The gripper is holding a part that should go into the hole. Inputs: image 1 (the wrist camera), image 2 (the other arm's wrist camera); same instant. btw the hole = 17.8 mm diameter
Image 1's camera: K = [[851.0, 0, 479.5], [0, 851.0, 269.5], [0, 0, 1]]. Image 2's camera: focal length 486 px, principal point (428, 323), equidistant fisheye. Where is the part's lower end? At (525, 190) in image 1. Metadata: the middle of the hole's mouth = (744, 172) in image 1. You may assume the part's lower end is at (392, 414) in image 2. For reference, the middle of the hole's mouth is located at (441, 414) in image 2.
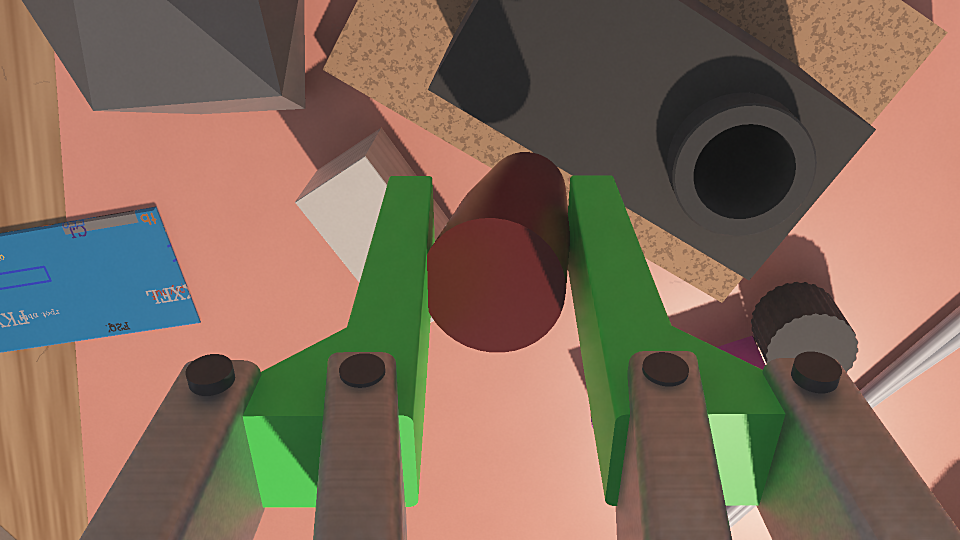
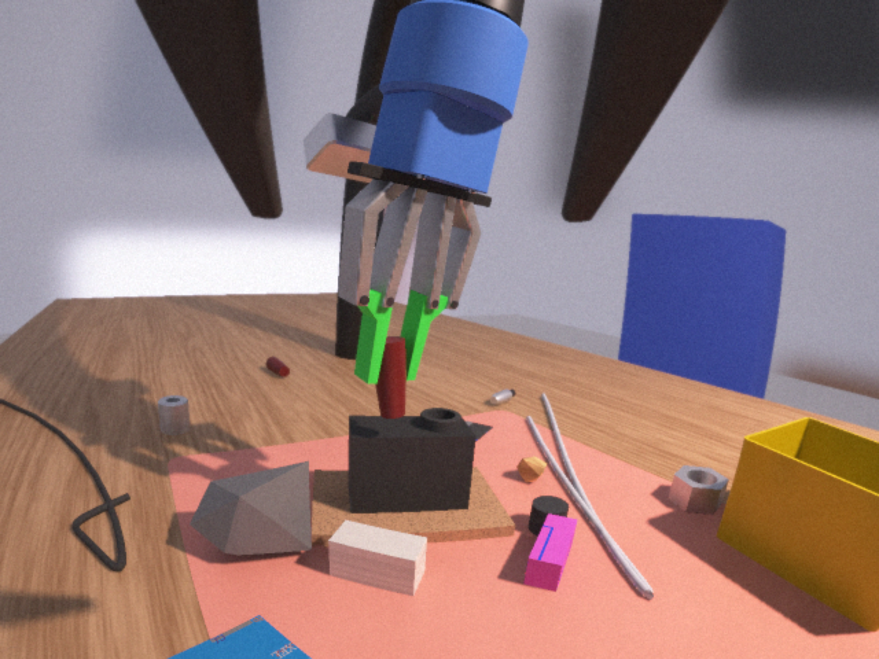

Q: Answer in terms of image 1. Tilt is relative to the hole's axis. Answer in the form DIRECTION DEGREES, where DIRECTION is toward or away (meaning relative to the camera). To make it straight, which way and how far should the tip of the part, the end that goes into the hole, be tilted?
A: toward 5

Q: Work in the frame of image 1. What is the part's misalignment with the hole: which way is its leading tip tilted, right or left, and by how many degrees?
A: Right, 3 degrees

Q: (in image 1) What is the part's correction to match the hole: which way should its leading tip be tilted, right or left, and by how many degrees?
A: Left, 3 degrees

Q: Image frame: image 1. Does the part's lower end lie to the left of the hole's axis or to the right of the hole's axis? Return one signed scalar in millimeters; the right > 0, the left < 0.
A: -36.8

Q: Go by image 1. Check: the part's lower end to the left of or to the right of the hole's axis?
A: Left
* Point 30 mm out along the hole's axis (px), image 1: (788, 241)
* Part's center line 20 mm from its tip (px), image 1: (512, 229)
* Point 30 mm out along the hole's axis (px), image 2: (444, 367)
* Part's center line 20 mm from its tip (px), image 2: (390, 379)
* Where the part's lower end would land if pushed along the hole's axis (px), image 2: (392, 427)
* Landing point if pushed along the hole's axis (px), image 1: (526, 175)

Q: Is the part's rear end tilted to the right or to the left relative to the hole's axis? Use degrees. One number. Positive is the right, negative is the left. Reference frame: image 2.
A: -6
